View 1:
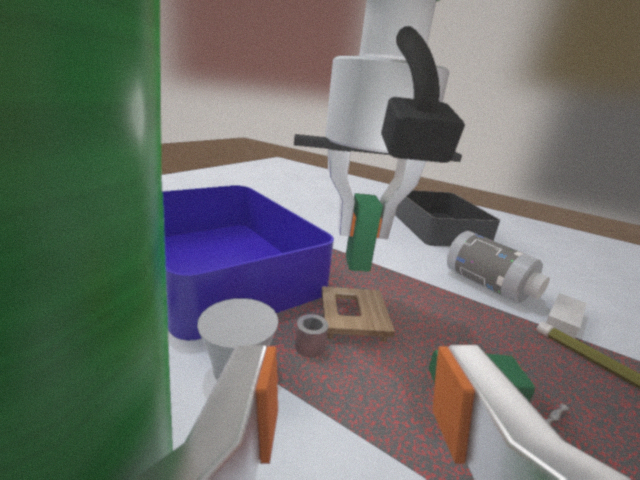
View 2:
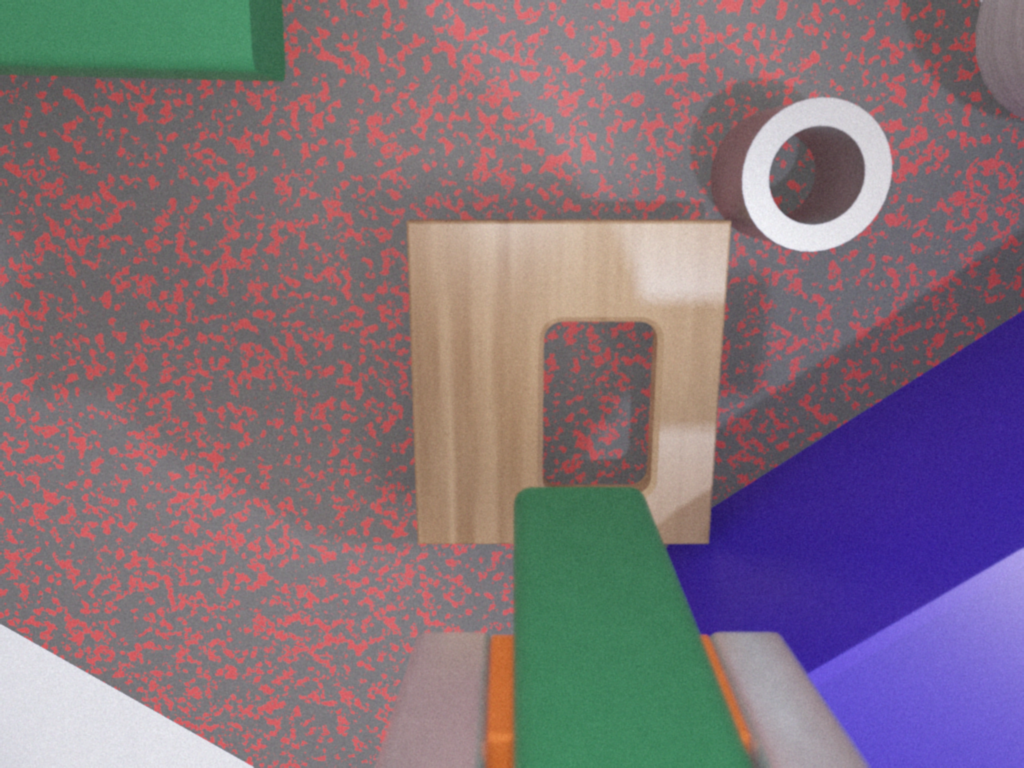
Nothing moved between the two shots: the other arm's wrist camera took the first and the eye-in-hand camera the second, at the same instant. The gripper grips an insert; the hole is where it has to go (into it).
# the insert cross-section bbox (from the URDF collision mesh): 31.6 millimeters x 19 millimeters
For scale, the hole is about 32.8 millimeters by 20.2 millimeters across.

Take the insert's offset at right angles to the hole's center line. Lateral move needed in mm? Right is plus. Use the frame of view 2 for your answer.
9.9 mm

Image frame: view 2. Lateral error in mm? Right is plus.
-9.9 mm

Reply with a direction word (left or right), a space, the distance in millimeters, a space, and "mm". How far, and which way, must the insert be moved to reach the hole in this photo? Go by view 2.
right 9.9 mm

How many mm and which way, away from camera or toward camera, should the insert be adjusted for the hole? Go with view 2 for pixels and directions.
15.2 mm toward the camera.

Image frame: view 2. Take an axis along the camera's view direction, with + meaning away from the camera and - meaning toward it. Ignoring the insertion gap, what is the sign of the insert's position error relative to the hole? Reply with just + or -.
+
